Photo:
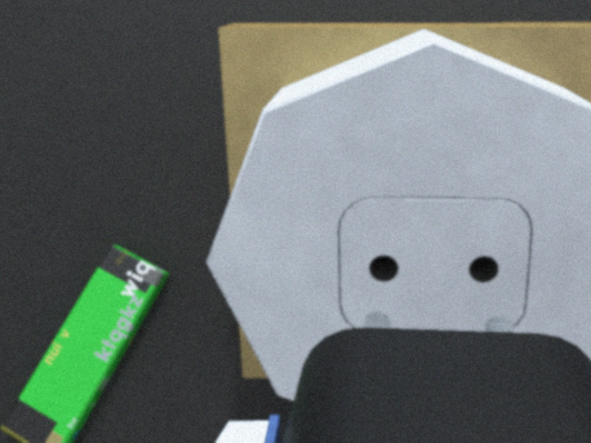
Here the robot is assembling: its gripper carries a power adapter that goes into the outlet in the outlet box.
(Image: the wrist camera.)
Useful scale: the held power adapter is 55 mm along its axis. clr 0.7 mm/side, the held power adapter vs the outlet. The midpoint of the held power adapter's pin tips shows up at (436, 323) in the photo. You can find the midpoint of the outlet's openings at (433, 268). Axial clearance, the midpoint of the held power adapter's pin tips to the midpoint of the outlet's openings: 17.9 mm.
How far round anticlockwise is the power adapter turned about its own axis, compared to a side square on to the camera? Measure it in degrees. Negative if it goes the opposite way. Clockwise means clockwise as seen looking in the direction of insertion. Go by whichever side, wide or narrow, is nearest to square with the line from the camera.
-7

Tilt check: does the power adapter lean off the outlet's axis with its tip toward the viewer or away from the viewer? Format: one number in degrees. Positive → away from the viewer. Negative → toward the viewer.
1

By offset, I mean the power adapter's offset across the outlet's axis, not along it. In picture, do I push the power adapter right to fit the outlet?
Yes

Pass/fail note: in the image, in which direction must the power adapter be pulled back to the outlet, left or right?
Right

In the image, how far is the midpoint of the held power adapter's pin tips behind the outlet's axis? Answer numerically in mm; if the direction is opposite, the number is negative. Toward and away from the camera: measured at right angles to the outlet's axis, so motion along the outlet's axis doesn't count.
-0.3

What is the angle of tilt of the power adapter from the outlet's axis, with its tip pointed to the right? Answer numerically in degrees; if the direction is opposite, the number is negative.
2

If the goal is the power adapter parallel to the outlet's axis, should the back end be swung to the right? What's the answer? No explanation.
yes

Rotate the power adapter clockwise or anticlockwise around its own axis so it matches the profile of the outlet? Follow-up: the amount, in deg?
0°
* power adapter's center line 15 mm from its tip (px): (444, 388)
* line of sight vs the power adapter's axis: 33°
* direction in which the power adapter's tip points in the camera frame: [0.06, -0.25, 0.97]
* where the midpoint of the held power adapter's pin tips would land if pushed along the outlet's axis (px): (427, 268)
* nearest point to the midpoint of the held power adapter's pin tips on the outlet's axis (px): (444, 324)
